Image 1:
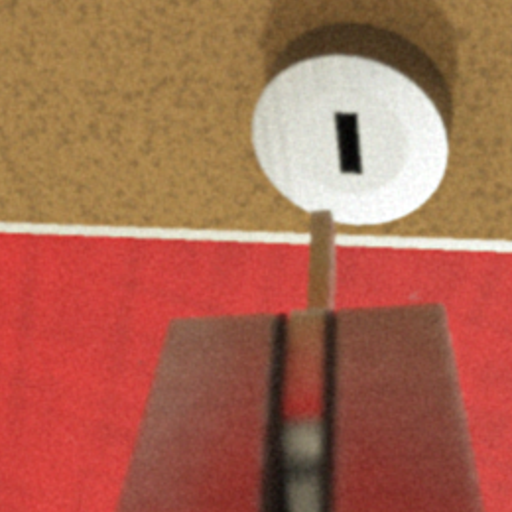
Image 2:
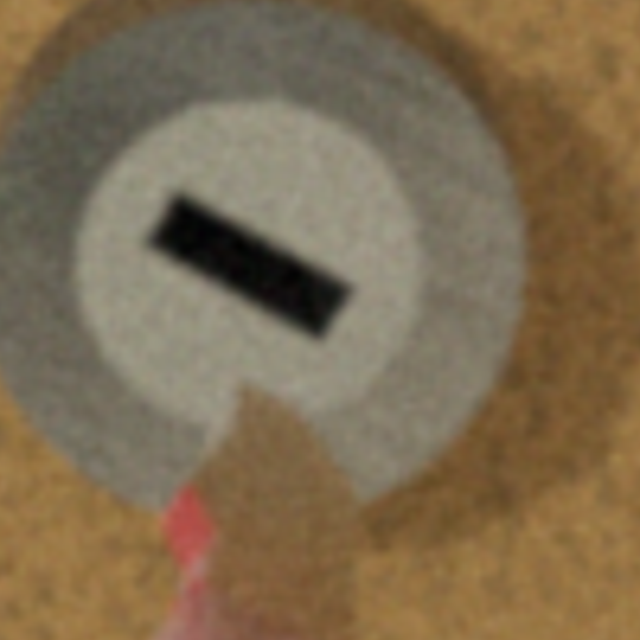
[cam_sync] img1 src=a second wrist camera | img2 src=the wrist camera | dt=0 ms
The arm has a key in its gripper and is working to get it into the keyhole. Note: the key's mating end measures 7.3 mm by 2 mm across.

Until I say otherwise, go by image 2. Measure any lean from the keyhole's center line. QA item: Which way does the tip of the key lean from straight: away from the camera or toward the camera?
The tip leans 10° toward the camera.

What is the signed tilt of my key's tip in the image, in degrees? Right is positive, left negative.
2°

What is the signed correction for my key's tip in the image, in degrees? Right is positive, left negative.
-2°

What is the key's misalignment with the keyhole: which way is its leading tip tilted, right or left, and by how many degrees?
Right, 2 degrees
